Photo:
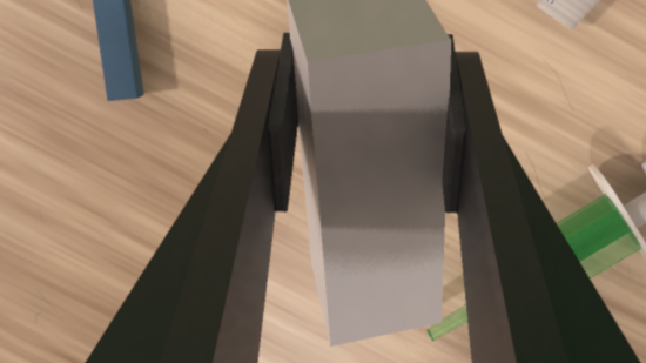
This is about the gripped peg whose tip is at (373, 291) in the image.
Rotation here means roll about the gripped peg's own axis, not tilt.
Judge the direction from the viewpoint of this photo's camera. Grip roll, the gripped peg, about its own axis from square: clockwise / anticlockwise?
anticlockwise
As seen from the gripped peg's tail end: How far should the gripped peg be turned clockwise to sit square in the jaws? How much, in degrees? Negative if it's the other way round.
13
